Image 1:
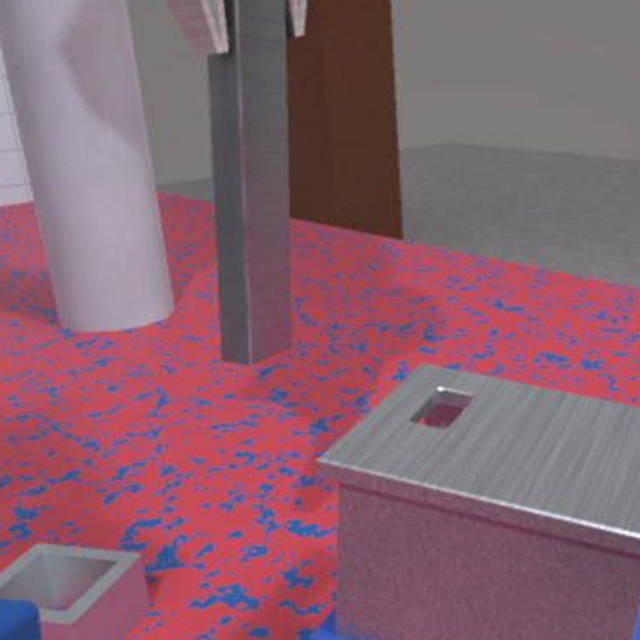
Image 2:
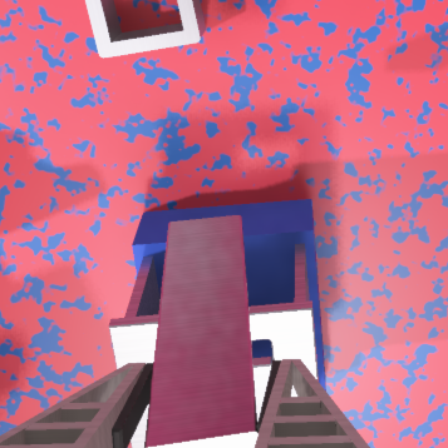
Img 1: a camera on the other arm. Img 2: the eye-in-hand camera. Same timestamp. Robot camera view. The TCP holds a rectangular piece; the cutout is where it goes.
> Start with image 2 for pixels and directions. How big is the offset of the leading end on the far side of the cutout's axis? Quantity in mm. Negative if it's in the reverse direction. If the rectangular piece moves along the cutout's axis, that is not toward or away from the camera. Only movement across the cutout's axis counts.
-39.3

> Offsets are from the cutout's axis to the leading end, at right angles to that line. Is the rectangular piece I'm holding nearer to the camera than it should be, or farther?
It's nearer than it should be.

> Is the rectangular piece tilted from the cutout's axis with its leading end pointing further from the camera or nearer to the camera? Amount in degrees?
Further, 5.2°

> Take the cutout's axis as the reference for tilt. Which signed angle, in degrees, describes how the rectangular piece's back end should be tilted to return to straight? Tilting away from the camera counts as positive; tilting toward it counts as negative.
+5.2°

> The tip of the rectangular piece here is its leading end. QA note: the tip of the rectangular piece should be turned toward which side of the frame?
Right
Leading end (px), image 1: [257, 353]
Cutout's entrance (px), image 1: [442, 407]
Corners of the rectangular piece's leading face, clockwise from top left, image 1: [219, 361], [264, 342], [293, 346], [250, 365]
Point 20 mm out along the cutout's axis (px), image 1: [449, 314]
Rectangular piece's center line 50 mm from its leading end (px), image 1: [249, 103]
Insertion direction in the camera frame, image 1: [-0.08, 0.89, 0.44]
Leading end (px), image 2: [206, 231]
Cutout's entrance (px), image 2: [237, 355]
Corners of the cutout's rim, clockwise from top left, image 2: [200, 345], [270, 339], [273, 364], [203, 371]
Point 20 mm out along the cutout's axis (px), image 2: [232, 406]
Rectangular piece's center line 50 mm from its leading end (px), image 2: [204, 341]
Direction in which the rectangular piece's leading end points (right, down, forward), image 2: [-0.21, -0.30, 0.93]
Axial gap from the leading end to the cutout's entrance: 4.6 mm
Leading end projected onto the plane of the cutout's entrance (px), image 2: [208, 222]
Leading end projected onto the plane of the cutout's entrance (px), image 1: [258, 373]

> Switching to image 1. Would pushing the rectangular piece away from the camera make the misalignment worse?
Yes
